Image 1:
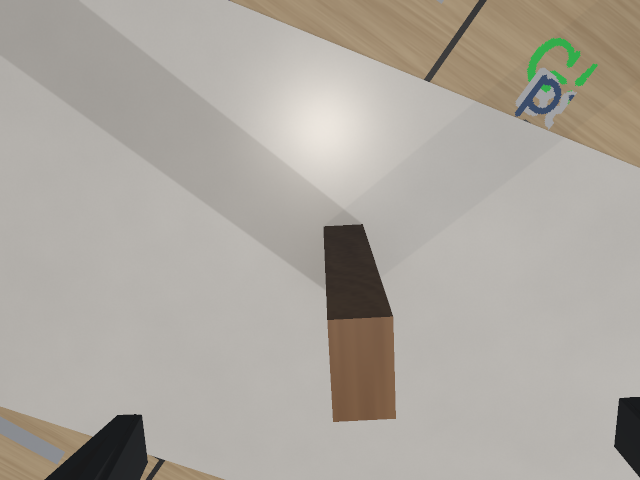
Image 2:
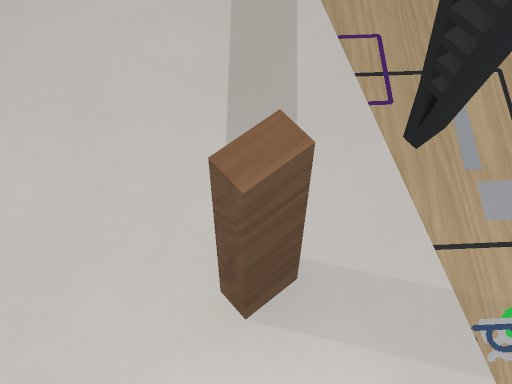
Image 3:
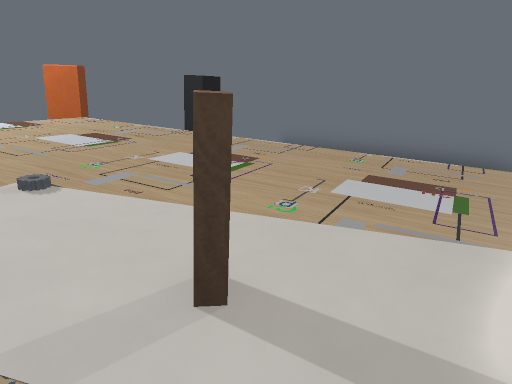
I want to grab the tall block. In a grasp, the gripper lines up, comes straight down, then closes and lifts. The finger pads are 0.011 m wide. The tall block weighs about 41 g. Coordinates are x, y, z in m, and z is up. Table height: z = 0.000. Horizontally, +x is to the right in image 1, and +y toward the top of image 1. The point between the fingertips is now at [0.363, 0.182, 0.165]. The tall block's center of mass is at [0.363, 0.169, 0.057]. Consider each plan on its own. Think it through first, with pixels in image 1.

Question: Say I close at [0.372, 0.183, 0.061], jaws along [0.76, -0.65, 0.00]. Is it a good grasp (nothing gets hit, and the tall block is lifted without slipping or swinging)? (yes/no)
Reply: Open fingertips: [277, 186] and [465, 341]
Their height above the table: 0.061 m
Way in: clear.
The fingers overlap it by 0.053 m from their tips.
They meet a corner or a slope.
That's too steep for friction to hold.
Answer: no

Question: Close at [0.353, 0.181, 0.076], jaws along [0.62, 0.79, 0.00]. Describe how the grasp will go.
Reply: Open fingertips: [244, 382] and [411, 181]
Their height above the table: 0.076 m
Way in: clear.
The fingers overlap it by 0.039 m from their tips.
They meet a corner or a slope.
That's too steep for friction to hold.
Answer: It slips out as the fingers close.

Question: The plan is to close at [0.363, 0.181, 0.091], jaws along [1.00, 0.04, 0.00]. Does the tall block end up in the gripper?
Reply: Open fingertips: [212, 305] and [501, 295]
Their height above the table: 0.091 m
Way in: clear.
The fingers overlap it by 0.024 m from their tips.
Width at the pads: 0.018 m
Once gripped, the pads press on it head-on.
Weight: about 41 g
Center of mass: [351, 300], 0.013 m horizontally from the middle of where it's gripped
The pads can hold that.
Answer: Yes.

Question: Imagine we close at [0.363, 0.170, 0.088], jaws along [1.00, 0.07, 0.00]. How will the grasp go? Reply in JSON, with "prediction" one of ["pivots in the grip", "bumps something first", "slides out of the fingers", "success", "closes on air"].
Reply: Open fingertips: [216, 338] and [498, 319]
Their height above the table: 0.088 m
Way in: clear.
The fingers overlap it by 0.026 m from their tips.
Width at the pads: 0.018 m
Once gripped, the pads press on it head-on.
Weight: about 41 g
Center of mass: [351, 300], 0.001 m horizontally from the middle of where it's gripped
The pads can hold that.
Answer: {"prediction": "success"}

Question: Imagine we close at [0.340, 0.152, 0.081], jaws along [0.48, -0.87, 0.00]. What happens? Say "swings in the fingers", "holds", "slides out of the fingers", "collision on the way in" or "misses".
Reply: Open fingertips: [217, 256] and [350, 468]
Their height above the table: 0.081 m
Way in: clear.
Between the pads: nothing. They close 0.008 m to the side of it.
Answer: misses

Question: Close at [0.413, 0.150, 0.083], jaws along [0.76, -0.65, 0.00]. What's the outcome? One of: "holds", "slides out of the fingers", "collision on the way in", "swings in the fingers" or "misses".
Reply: Open fingertips: [398, 296] and [590, 453]
Their height above the table: 0.083 m
Way in: a finger hits the tall block at [393, 340].
Answer: collision on the way in
